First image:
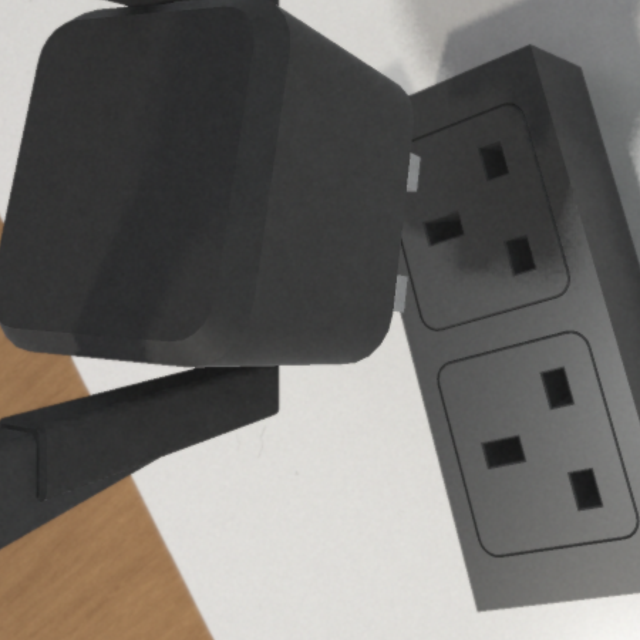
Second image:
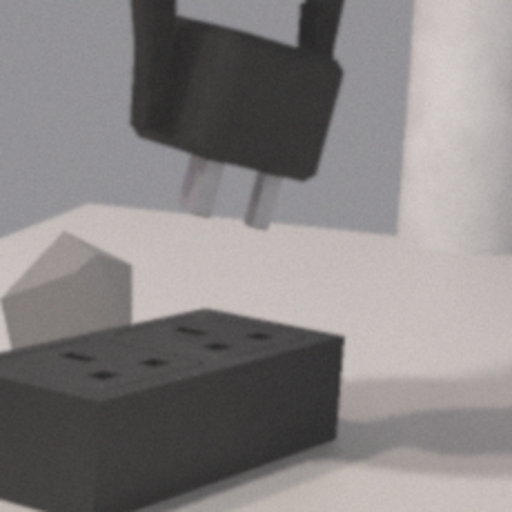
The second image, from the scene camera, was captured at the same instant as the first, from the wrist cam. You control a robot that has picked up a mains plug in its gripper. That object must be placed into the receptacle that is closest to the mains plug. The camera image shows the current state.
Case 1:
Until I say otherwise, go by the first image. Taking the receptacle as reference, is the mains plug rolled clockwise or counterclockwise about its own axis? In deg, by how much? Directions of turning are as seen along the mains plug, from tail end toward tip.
Clockwise, 17 deg

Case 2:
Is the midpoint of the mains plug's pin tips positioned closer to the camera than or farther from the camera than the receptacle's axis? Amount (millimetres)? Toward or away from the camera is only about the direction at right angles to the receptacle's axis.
Farther, 4 mm

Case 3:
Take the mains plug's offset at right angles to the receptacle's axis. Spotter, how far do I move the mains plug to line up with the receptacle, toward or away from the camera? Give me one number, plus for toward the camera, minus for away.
+4 mm

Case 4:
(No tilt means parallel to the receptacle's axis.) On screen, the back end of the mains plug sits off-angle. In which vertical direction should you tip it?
Down

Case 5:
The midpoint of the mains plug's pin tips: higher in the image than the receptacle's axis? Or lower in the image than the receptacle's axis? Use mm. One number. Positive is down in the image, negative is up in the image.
1

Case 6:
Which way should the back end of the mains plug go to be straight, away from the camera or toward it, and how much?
Away from the camera, 4 degrees.

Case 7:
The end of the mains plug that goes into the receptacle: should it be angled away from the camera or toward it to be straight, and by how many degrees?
Toward the camera, 4°
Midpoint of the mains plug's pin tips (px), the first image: [359, 232]
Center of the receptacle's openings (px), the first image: [470, 219]
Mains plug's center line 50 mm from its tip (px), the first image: [133, 171]
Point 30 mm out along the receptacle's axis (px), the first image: [393, 223]
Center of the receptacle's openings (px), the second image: [211, 335]
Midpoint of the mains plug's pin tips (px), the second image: [206, 214]
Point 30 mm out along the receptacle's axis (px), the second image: [219, 233]
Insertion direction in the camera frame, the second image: [-0.08, 0.98, 0.20]
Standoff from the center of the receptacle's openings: 35 mm
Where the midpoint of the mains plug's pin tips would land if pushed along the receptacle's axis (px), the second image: [198, 333]
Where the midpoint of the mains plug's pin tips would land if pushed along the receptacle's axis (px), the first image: [453, 225]

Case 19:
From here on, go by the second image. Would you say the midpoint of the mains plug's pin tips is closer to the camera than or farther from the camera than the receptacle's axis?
Farther

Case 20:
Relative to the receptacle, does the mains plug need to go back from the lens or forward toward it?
Forward toward the lens, 2 mm.

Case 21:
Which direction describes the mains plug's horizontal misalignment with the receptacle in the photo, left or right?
Left

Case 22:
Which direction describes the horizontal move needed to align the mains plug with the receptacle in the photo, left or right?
Right

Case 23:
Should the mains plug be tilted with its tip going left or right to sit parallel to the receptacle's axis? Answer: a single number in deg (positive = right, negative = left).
11

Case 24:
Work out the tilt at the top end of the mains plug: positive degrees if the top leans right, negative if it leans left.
+11°
